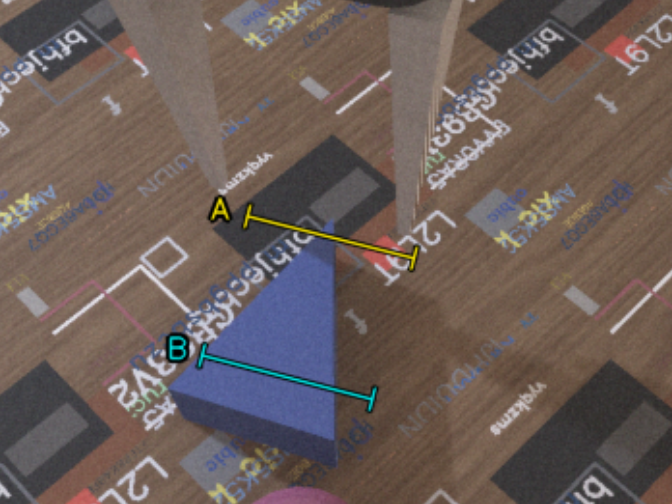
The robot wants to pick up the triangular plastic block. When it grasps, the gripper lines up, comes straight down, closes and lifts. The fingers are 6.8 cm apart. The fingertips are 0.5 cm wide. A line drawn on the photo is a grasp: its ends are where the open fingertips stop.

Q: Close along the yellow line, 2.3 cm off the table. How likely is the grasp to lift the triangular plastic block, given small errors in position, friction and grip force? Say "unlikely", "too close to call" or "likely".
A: likely
